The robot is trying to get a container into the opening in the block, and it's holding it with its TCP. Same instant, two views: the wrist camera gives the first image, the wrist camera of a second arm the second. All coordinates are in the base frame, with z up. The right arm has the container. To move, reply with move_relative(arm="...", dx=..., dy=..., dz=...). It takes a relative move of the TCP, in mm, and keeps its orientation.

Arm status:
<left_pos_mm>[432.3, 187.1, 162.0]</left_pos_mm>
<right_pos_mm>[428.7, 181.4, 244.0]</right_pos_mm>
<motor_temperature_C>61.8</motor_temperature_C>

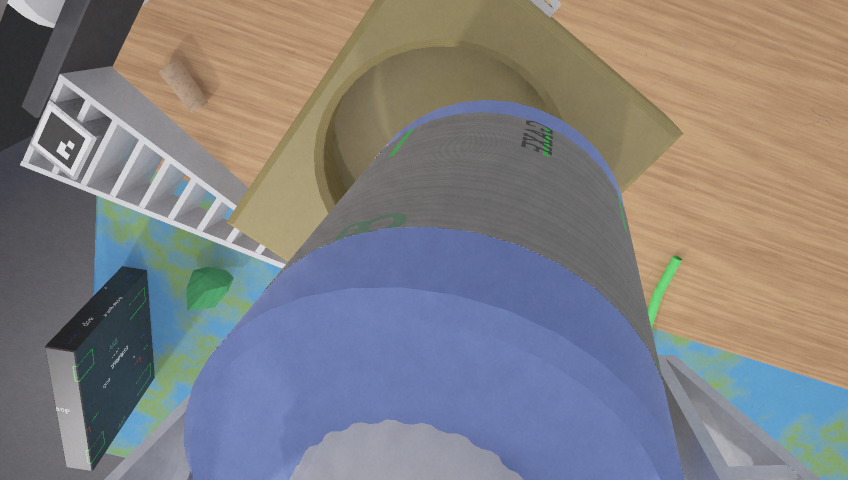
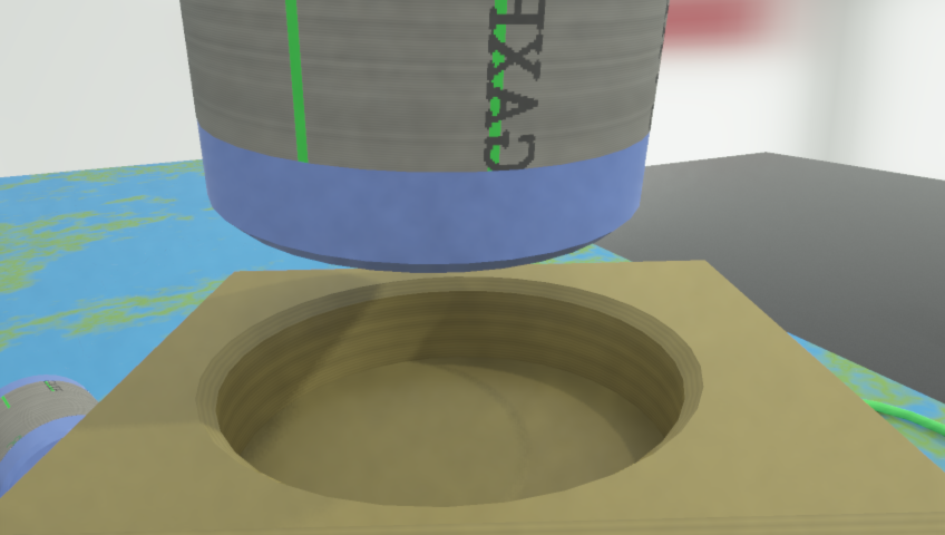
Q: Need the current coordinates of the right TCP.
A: [428.7, 181.4, 244.0]
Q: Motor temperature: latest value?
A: 61.8 C
